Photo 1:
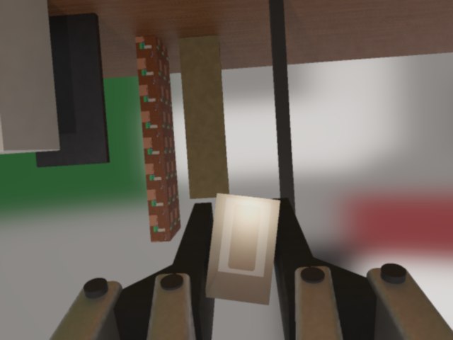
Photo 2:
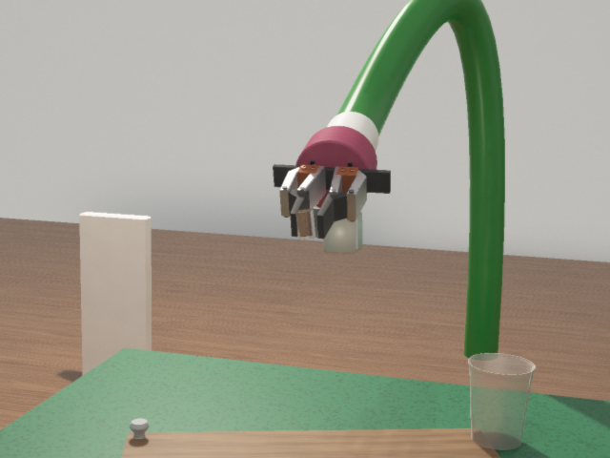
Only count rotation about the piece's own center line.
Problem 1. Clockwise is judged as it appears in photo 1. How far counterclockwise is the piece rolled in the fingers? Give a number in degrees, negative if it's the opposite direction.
-10.0
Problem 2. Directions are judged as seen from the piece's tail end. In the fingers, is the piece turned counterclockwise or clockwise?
Clockwise
